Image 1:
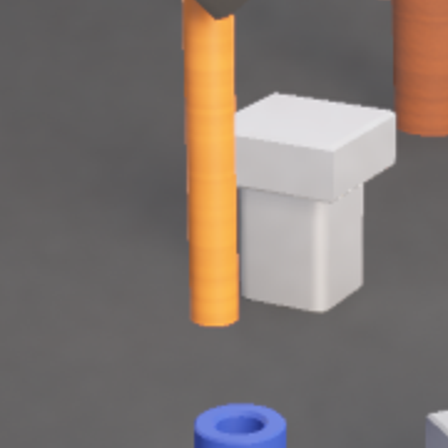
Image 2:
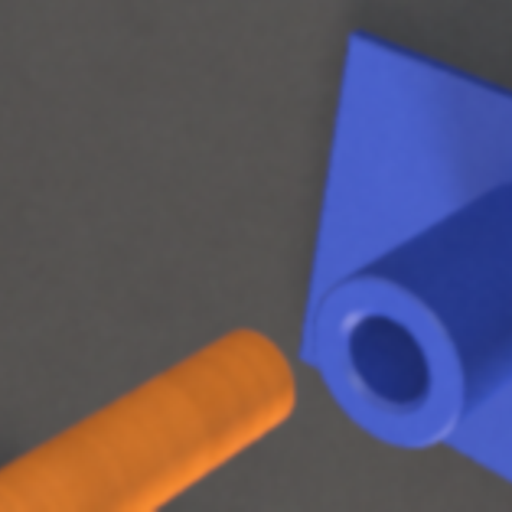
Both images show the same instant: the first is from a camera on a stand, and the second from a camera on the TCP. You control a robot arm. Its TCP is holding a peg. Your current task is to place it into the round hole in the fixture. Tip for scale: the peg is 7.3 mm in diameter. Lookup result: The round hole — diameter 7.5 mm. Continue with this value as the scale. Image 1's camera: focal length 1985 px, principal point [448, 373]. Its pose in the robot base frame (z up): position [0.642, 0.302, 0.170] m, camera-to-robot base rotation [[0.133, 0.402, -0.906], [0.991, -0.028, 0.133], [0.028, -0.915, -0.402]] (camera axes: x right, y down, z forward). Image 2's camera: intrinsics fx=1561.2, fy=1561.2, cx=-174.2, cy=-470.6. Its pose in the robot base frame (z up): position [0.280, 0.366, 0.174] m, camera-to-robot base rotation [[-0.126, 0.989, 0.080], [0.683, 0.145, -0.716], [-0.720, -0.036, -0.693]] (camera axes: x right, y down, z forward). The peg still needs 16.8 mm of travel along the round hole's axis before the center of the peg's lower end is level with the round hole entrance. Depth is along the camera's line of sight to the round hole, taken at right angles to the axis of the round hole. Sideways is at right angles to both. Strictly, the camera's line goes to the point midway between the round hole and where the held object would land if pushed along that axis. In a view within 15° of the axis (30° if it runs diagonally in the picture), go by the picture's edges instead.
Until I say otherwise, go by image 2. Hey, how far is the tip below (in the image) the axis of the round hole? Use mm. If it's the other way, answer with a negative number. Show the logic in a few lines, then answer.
Tip at [254, 376], round hole at [383, 361]
Gap along the axis ≈ 16.8 mm
Pushed straight in, it lands at [351, 314]
Its miss has a component of 57.1 px toward the top of the picture
Scale that way ≈ 12.92 px/mm
Offset = 57.1 / 12.92 = 4.4 mm
So: -4.4
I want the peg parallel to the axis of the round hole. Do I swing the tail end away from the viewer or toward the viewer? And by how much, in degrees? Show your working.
If it were straight, the peg would be seen about 39° from end-on
It's seen about 39° from end-on
Its tail end leans 39 - 39 = 0°
So: 0 degrees
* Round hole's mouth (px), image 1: [239, 422]
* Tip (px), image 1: [214, 317]
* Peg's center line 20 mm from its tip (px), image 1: [211, 193]
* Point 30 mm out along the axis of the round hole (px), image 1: [236, 241]
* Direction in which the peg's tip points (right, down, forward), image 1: [-0.03, 0.92, 0.40]
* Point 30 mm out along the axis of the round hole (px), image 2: [199, 491]
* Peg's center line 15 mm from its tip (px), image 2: [152, 441]
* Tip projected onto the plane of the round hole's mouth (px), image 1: [216, 415]
